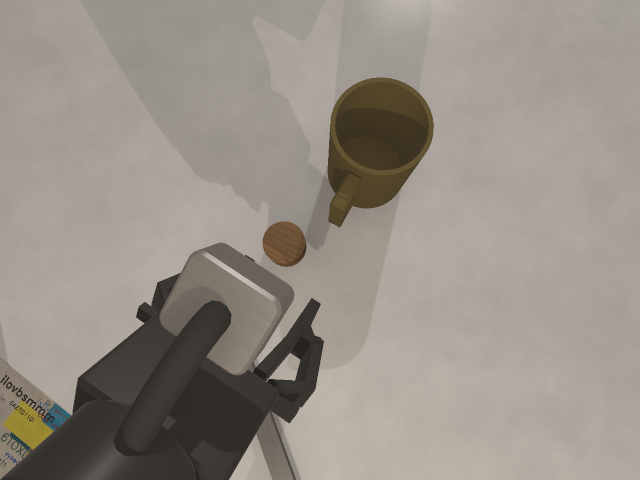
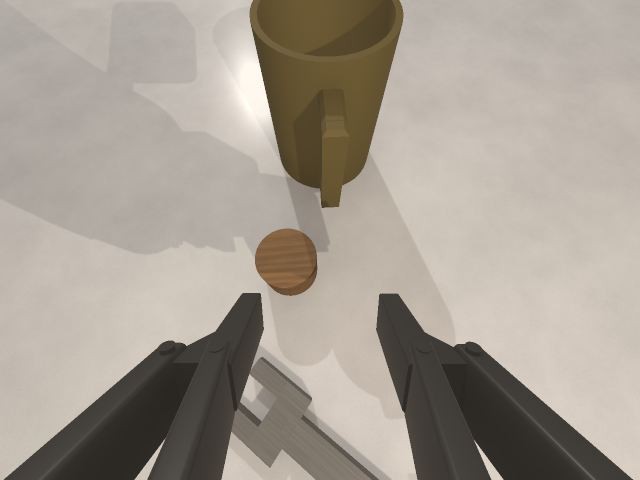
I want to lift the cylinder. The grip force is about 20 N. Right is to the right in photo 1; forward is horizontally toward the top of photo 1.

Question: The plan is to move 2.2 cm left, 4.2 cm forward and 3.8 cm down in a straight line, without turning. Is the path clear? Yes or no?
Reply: No
